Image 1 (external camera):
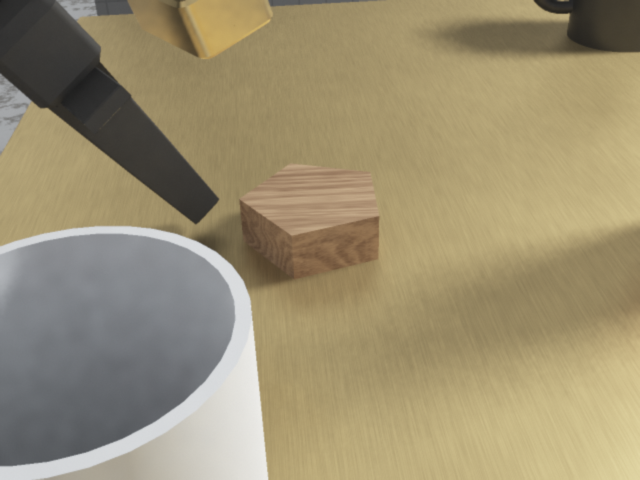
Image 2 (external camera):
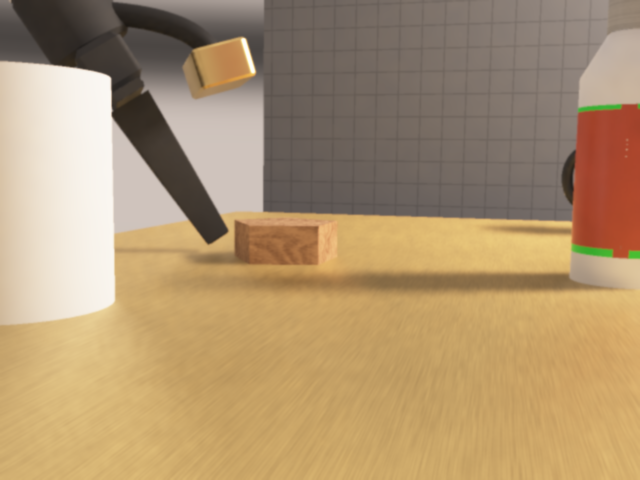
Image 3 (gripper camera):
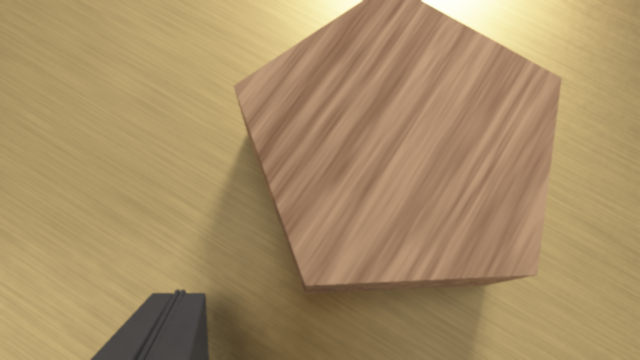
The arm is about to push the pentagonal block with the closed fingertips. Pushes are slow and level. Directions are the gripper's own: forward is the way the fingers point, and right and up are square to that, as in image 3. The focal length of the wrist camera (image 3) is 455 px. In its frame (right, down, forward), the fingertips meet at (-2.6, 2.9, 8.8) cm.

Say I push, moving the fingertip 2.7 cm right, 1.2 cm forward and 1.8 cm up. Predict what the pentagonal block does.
It slides along with almost no turn.
